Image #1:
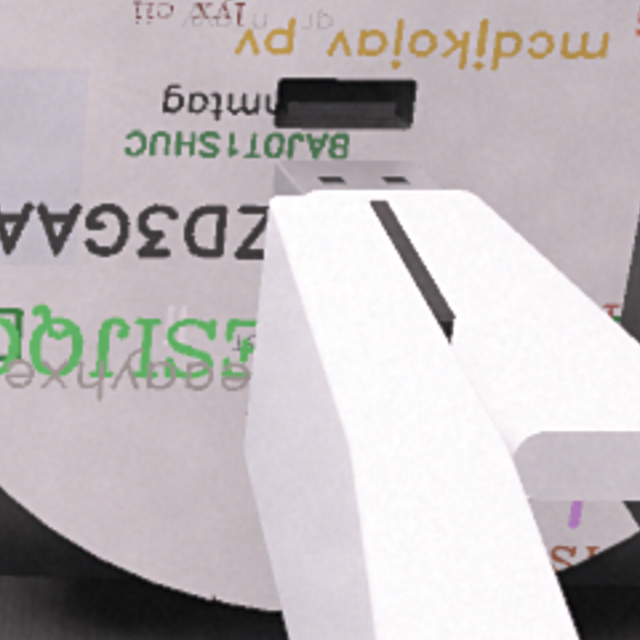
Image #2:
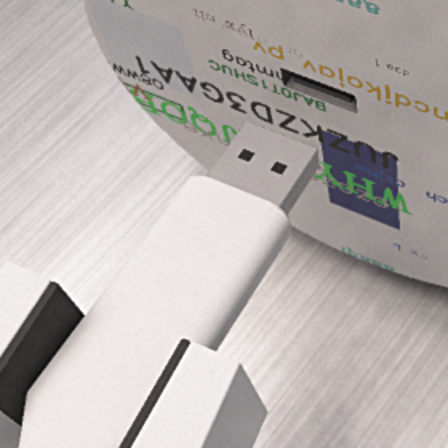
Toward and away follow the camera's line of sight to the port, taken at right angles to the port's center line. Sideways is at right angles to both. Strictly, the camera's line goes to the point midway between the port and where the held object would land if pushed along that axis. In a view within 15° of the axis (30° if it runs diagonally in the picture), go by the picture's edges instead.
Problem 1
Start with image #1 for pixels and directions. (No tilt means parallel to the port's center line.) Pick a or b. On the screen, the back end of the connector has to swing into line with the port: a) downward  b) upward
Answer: a
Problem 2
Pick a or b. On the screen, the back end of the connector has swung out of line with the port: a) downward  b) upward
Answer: b
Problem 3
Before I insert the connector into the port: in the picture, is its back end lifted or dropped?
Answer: Lifted
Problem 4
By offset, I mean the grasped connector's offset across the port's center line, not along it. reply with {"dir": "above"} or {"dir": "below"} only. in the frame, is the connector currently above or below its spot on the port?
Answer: {"dir": "below"}
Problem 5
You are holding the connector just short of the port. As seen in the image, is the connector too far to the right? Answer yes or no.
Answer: No
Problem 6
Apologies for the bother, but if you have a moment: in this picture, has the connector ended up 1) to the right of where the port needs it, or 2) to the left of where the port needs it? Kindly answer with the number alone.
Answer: 2
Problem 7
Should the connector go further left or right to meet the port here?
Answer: right
